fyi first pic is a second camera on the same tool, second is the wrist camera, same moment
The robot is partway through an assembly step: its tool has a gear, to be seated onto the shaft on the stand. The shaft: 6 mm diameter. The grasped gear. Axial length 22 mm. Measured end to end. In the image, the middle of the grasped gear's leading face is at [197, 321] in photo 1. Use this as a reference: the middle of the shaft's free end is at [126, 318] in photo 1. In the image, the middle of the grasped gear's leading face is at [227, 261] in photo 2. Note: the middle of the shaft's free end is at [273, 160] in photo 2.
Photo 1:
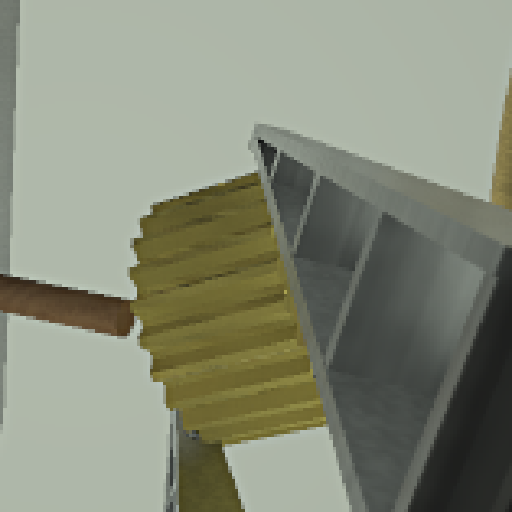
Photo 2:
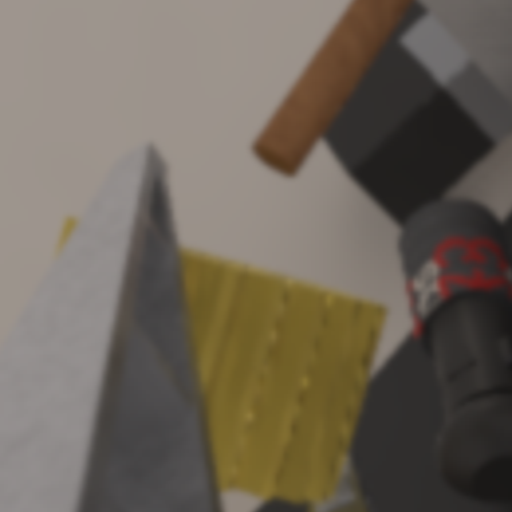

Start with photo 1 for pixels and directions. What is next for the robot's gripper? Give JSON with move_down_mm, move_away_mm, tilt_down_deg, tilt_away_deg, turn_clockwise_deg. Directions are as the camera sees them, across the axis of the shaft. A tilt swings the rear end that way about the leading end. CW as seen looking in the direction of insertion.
{"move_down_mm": 1.7, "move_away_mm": 1.3, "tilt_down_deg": 23, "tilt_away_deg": 4, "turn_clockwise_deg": 0}
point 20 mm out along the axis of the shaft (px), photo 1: [244, 343]
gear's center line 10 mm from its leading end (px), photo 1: [257, 306]
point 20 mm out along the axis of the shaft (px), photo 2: [173, 305]
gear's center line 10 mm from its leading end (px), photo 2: [202, 348]
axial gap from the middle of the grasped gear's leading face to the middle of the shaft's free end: 12.5 mm
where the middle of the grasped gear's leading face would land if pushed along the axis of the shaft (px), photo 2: [288, 172]
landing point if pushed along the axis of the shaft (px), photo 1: [124, 307]

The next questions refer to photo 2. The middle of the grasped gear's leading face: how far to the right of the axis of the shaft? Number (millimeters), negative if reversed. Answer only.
2.1
